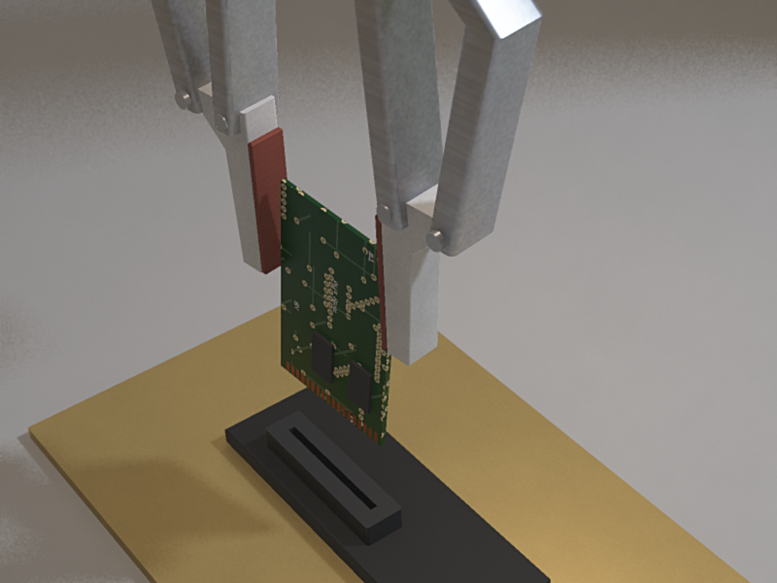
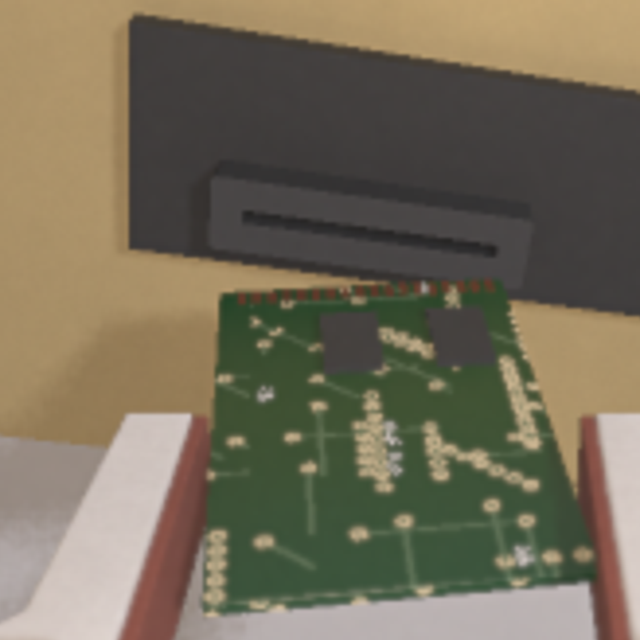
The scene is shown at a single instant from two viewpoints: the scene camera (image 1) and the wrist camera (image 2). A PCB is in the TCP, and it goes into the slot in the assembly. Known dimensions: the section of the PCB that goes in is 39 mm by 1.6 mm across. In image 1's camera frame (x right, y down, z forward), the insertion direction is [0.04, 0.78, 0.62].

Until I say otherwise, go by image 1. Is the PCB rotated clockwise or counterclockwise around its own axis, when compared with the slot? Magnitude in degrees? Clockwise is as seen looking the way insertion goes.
8 degrees counterclockwise

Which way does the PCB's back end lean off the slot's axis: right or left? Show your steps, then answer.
Tip at (331, 404)
50 mm back along its center line: (336, 267)
If it were straight, that would be at (319, 255)
The difference has a component of 15.7 px right
At about 4.08 px/mm, that's 15.7 / 4.08 = 3.8 mm
Its back end leans asin(3.8 / 50) = 4° that way, so its tip points left
So: right

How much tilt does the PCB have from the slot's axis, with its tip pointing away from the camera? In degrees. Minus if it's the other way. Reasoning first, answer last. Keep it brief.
If it were straight, the PCB would be seen about 47° from end-on
It's seen about 42° from end-on
Its back end leans 47 - 42 = 5° towards the camera, so its tip points away from the camera
So: 5

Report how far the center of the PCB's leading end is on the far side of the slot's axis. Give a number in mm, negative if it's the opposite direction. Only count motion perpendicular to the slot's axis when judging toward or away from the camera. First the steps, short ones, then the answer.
Image 1: tip at (331, 404), slot at (331, 466)
Image 2: tip at (362, 289), slot at (371, 234)
Let g be the gap along the axis, d the offset away from image 1's camera, and s the offset to the right in image 1
s ≈ 1.5 mm
In image 1 it looks 16.6 mm out along the axis: 0.71 g + 0.71 d = 16.6
In image 2 it looks 0.0 mm across the axis (right is positive): -0.87 d + 0.5 s = 0.0
Solving: g = 22.5 mm, d = 0.9 mm
So: 0.9

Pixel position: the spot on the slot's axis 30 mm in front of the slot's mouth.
(324, 386)

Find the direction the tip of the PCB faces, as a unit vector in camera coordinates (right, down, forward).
[-0.05, 0.72, 0.70]

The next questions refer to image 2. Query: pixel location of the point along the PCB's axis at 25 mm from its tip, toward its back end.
(375, 380)

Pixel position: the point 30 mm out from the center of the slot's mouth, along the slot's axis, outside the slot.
(357, 325)

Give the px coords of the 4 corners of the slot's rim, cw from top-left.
(242, 210), (498, 245), (496, 258), (241, 223)

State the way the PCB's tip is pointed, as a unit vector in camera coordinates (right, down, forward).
[-0.16, -0.56, 0.81]

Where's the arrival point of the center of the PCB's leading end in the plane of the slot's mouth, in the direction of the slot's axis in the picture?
(372, 224)

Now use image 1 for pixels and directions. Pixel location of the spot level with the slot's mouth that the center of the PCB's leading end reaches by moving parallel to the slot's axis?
(336, 464)
